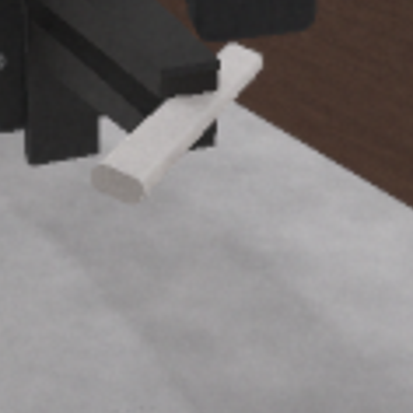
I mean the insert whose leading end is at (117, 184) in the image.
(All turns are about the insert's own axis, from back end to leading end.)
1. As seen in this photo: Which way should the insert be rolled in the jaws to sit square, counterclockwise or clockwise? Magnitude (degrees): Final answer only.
16° counterclockwise

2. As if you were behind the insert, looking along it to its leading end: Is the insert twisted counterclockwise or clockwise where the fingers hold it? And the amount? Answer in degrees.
16° counterclockwise

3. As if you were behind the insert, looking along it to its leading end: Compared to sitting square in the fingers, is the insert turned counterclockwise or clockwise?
counterclockwise
